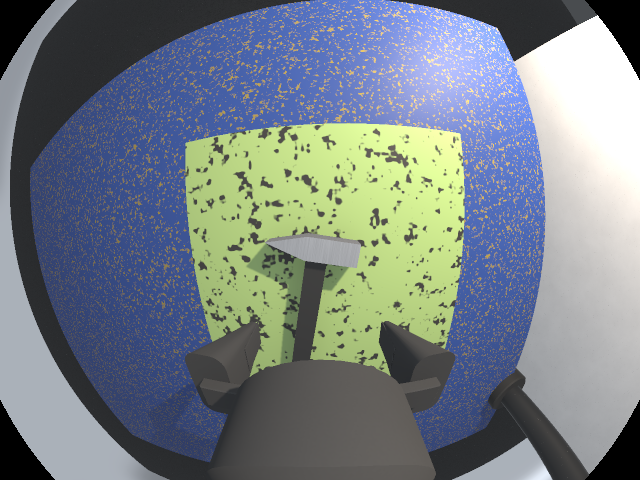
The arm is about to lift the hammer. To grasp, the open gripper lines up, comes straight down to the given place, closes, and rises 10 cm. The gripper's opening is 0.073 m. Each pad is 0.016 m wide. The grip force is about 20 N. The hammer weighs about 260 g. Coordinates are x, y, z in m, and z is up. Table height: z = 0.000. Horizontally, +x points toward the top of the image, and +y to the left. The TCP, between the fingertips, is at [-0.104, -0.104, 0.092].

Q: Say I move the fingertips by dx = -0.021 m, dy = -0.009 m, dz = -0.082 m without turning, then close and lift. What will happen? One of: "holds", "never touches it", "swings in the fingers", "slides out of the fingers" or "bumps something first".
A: holds

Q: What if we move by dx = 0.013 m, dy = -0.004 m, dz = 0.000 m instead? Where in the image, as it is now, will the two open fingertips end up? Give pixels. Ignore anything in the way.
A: [263, 315] and [388, 314]

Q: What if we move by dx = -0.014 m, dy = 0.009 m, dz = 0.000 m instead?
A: [249, 349] and [363, 350]
